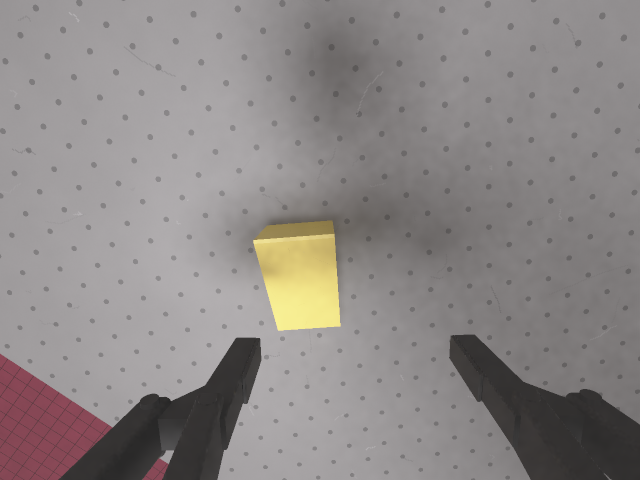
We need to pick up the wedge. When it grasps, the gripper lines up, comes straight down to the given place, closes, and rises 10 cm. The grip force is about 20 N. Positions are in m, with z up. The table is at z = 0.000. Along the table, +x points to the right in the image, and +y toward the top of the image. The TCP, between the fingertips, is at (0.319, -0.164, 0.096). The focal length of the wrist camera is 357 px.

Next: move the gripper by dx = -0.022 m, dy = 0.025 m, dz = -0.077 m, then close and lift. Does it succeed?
Yes

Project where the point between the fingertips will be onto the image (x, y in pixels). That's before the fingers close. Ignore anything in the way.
(304, 238)
